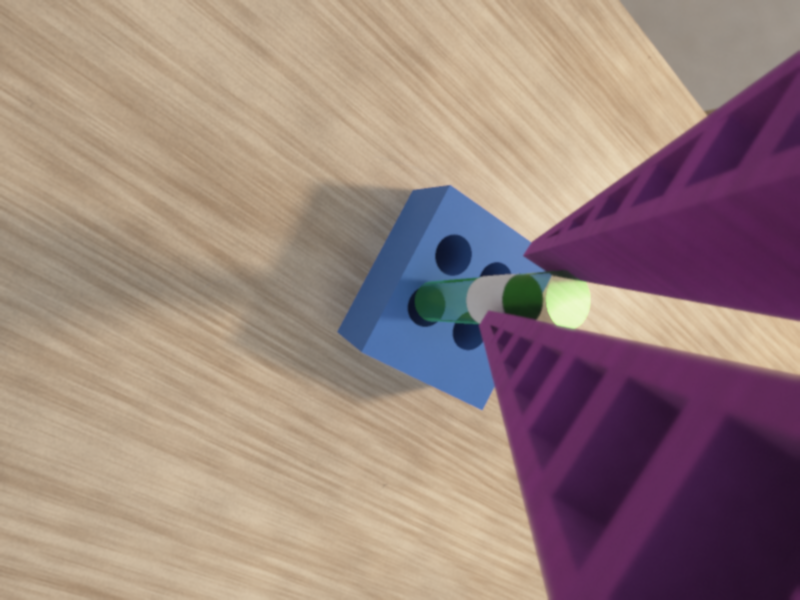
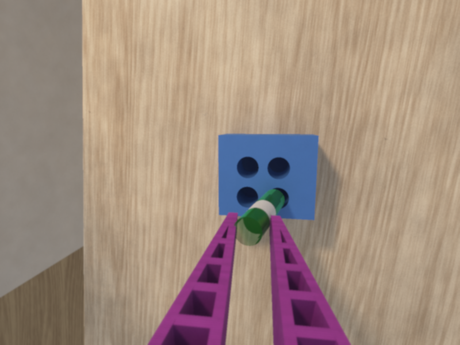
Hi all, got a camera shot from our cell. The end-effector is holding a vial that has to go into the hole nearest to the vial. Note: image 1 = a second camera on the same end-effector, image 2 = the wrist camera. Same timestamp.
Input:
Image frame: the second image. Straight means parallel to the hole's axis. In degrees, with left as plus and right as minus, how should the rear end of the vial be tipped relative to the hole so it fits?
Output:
-11°

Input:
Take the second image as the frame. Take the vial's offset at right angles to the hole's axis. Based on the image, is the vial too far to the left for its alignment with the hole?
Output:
Yes

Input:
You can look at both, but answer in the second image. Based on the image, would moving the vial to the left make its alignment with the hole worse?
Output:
Yes

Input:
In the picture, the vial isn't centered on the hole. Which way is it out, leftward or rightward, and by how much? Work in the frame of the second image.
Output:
Leftward, 2.0 mm
